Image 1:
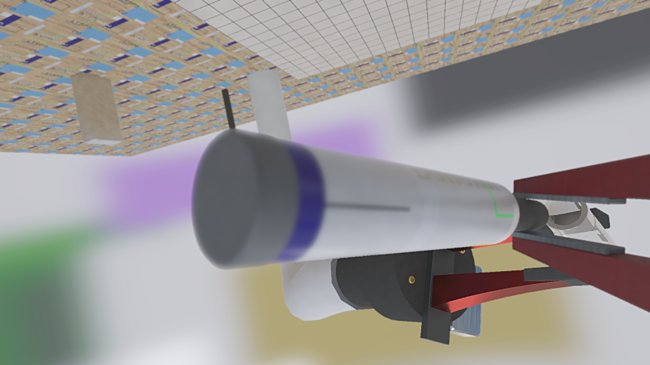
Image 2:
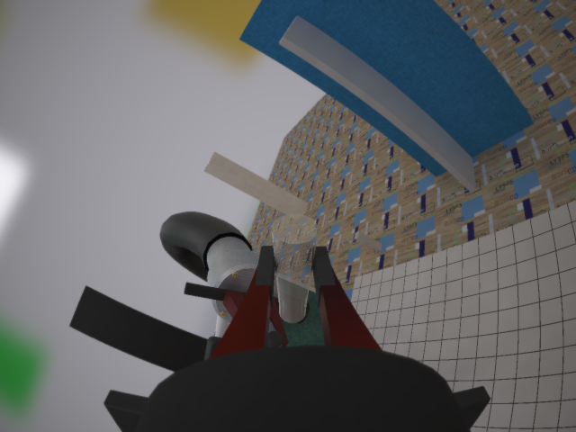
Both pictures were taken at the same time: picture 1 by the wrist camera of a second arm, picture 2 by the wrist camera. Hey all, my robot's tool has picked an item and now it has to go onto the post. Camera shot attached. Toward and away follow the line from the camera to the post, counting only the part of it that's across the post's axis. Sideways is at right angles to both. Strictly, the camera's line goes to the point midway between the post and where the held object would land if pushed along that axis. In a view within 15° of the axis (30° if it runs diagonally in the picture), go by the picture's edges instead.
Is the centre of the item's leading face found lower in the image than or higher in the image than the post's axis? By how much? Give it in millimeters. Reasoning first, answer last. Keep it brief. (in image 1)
Leading end at (563, 211), post at (532, 215)
Gap along the axis ≈ 25.3 mm
Pushed straight on, it lands at (544, 209)
Its miss has a component of 6.4 px up in the image
Scale that way ≈ 2.73 px/mm
Offset = 6.4 / 2.73 = 2.3 mm
So: 2.3 mm higher
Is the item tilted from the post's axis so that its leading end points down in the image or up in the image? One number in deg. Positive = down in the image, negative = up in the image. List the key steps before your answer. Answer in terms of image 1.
Leading end at (563, 211)
30 mm back along its center line: (581, 236)
If it were straight, that would be at (581, 213)
The difference has a component of 22.8 px down in the image
At about 2.16 px/mm, that's 22.8 / 2.16 = 10.6 mm
Its back end leans asin(10.6 / 30) = 21° that way, so its leading end points up in the image
So: -21
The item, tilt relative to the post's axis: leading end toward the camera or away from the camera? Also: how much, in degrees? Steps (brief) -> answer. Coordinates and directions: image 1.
Leading end at (563, 211)
30 mm back along its center line: (581, 236)
If it were straight, that would be at (581, 213)
The difference has a component of 2.6 px toward the camera
At about 2.59 px/mm, that's 2.6 / 2.59 = 1.0 mm
Its back end leans asin(1.0 / 30) = 2° that way, so its leading end points away from the camera
So: 2 deg away
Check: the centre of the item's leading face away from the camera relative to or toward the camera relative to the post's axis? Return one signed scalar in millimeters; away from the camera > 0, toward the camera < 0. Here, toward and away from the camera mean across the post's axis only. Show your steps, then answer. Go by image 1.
Image 1: leading end at (563, 211), post at (532, 215)
Image 2: leading end at (292, 312), post at (276, 337)
Let g be the gap along the axis, d the offset away from image 1's camera, and s the offset downward in image 1
s ≈ -2.4 mm
In image 1 it looks 11.1 mm out along the axis: 0.29 g - 0.96 d - 0.02 s = 11.1
In image 2 it looks 18.6 mm out along the axis: 0.59 g - 0.63 d - 0.5 s = 18.6
Solving: g = 25.4 mm, d = -3.8 mm
So: -3.8
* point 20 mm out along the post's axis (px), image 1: (548, 216)
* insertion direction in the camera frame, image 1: [-0.72, -0.08, -0.69]
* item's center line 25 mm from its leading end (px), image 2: (293, 287)
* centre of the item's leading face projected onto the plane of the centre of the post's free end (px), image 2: (278, 332)
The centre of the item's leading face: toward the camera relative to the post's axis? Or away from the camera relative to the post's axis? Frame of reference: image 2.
away
